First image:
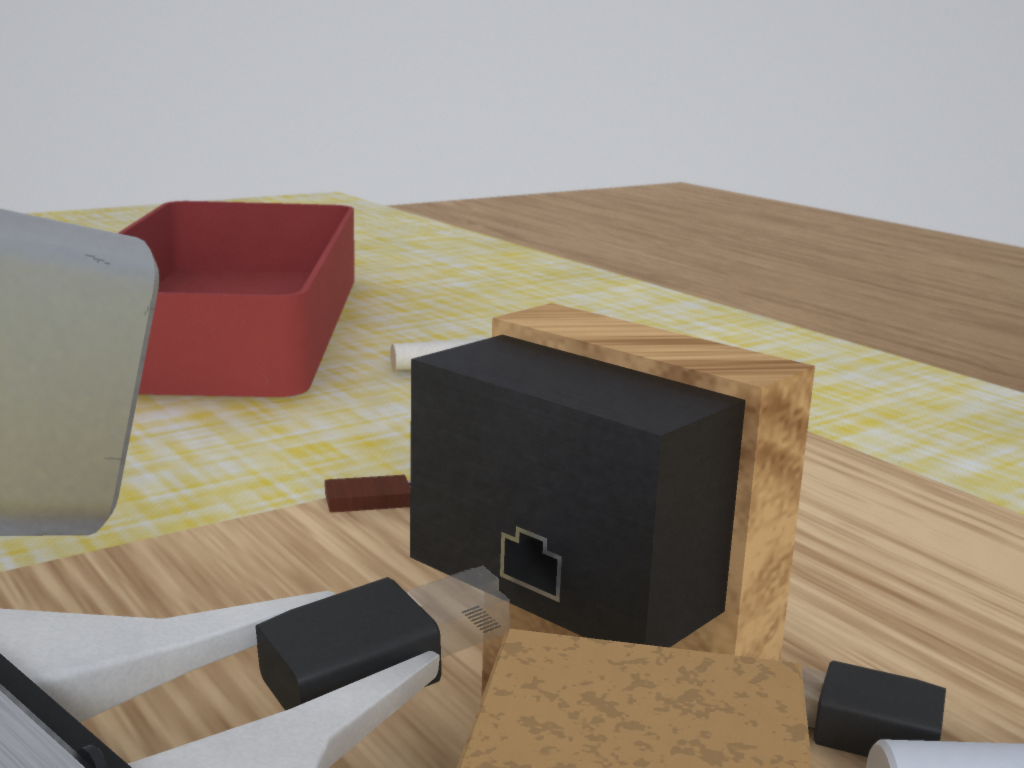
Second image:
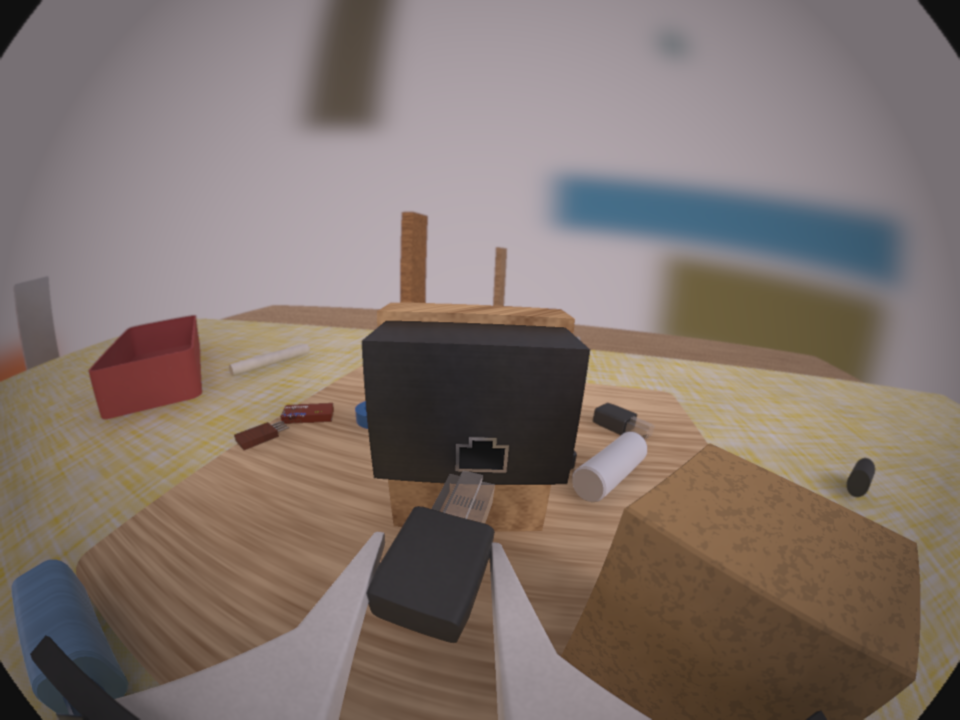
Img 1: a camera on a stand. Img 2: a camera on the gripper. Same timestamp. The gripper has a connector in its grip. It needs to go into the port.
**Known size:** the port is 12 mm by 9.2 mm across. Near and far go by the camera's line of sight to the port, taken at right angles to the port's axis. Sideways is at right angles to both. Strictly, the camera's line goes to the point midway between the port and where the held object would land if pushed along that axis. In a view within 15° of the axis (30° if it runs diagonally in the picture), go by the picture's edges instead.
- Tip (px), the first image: [492, 598]
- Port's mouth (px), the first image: [530, 566]
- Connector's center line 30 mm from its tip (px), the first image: [332, 657]
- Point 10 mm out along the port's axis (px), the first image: [491, 585]
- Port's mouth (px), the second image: [481, 458]
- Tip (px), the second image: [471, 488]
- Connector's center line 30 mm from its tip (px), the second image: [428, 583]
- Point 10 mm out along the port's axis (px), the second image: [482, 481]
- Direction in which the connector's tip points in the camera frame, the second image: [0.26, -0.36, 0.90]
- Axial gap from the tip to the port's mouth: 7 mm
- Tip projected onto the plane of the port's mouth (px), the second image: [471, 472]
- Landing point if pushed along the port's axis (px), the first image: [518, 585]

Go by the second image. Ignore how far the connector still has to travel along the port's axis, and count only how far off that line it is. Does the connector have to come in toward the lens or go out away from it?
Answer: in

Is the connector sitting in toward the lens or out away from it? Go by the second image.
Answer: out

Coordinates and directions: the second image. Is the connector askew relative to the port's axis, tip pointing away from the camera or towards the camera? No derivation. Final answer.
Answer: Towards

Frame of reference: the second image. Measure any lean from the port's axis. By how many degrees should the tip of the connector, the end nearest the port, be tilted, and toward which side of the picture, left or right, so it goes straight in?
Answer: 16° to the left

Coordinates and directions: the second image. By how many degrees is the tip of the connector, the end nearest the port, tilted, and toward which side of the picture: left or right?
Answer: 16° to the right

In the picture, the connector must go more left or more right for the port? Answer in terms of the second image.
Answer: More right

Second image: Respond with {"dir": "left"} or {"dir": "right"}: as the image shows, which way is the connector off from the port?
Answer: {"dir": "left"}
